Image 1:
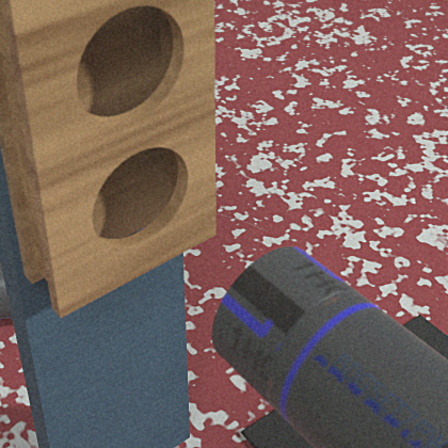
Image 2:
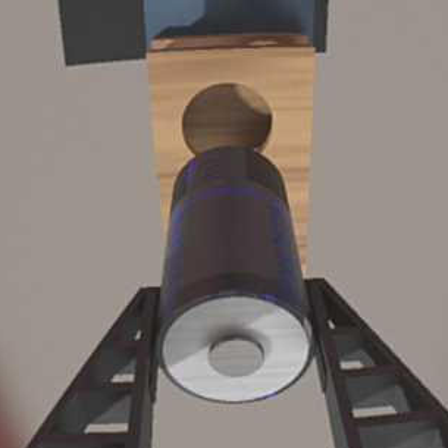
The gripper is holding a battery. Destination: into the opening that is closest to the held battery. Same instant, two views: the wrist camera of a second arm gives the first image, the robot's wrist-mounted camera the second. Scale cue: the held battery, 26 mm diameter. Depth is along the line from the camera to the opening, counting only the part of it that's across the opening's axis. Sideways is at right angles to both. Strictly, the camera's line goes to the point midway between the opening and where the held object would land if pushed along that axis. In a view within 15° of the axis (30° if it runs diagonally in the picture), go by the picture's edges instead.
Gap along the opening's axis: 41.4 mm
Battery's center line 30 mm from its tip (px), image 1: (379, 404)
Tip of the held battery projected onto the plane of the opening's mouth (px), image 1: (142, 197)
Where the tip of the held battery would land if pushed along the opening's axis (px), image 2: (226, 126)
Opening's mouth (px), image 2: (227, 126)
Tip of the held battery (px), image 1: (262, 302)
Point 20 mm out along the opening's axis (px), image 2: (228, 155)
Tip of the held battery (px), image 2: (229, 196)
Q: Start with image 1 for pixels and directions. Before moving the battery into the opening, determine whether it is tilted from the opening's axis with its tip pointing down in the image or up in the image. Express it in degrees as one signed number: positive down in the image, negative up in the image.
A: 1
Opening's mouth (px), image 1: (141, 198)
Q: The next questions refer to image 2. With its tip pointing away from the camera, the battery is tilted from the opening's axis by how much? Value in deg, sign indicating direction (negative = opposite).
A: 0
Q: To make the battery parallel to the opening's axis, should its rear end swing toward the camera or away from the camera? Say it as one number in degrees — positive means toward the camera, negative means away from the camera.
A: 0
